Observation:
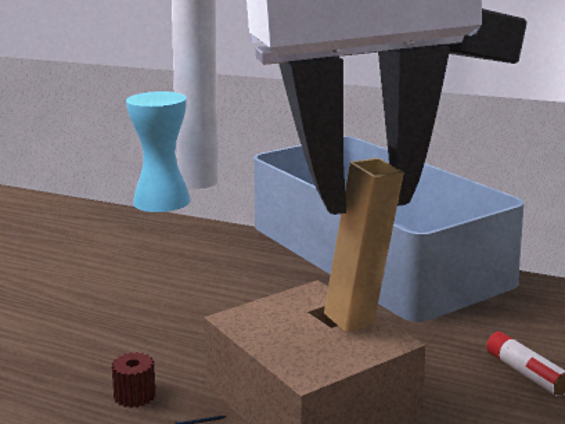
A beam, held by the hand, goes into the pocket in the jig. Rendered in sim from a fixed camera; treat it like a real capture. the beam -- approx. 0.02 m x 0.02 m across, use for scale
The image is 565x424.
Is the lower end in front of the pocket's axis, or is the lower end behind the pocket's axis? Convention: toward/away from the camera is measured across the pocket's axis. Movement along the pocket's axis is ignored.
In front
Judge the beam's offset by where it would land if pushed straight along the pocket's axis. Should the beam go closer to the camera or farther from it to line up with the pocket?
Farther
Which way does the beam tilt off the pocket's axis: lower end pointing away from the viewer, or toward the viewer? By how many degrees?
Away, 3 degrees
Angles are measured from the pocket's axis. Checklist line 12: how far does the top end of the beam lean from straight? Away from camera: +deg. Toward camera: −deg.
-3°
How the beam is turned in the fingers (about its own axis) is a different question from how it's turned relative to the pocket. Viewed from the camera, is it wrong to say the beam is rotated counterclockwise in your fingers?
No
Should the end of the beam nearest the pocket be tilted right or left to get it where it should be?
right
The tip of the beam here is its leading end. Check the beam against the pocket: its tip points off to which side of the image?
Left
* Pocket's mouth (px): (334, 314)
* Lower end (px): (348, 318)
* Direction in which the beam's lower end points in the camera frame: [-0.11, 0.94, 0.33]
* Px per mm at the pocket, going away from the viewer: 0.9
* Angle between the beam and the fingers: 13 degrees
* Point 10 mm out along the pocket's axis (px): (334, 297)
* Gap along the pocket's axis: 4 mm
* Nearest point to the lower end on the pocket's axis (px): (334, 308)
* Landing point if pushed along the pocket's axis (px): (348, 324)
